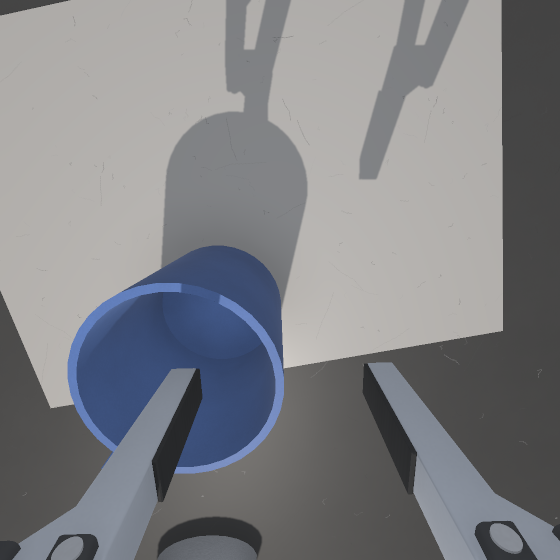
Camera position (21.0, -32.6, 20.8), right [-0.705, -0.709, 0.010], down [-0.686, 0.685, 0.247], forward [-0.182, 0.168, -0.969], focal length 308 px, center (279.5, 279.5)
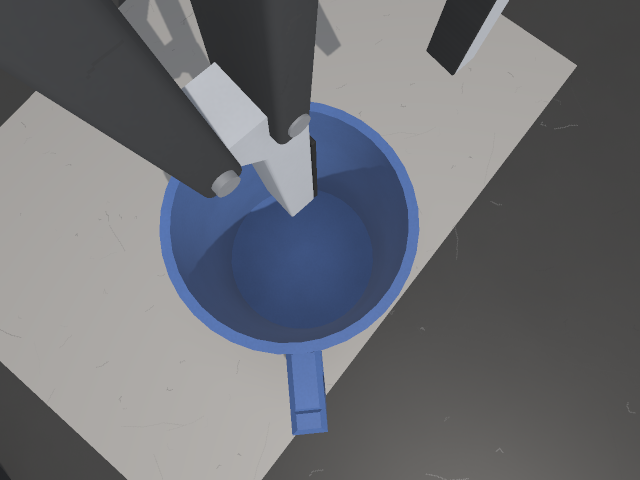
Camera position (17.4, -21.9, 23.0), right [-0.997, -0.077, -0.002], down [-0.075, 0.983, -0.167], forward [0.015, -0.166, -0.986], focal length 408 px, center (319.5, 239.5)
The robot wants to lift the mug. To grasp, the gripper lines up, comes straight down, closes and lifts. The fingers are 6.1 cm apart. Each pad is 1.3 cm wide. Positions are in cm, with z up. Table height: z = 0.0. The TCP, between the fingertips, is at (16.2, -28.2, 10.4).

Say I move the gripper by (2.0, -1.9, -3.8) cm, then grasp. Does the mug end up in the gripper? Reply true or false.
false
